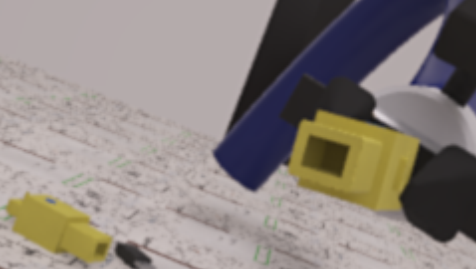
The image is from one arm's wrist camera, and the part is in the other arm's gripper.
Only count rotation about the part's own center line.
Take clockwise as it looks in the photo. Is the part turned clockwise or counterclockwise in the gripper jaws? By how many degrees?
Counterclockwise, 16°
